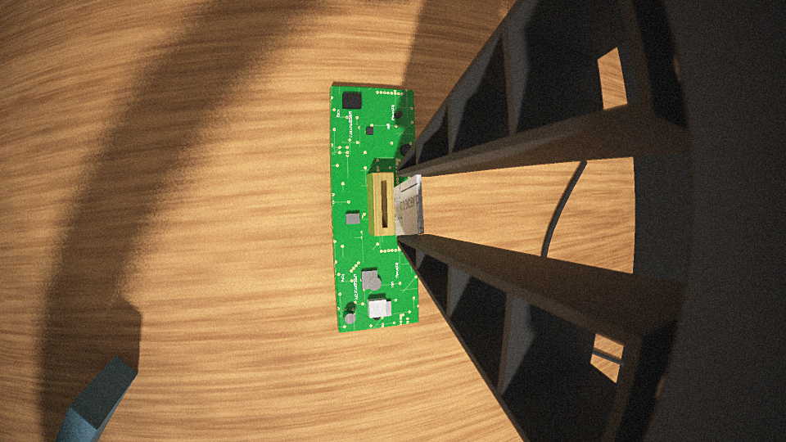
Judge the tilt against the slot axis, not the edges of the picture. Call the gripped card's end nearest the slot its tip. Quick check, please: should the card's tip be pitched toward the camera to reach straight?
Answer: Yes
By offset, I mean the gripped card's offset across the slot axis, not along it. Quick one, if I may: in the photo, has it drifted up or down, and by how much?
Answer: Down, 3.5 mm
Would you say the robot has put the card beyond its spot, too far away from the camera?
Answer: Yes
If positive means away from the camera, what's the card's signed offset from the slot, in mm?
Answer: +3.1 mm
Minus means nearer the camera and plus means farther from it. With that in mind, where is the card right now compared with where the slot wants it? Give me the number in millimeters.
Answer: +3.1 mm
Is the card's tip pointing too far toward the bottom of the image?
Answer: Yes
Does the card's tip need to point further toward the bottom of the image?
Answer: No
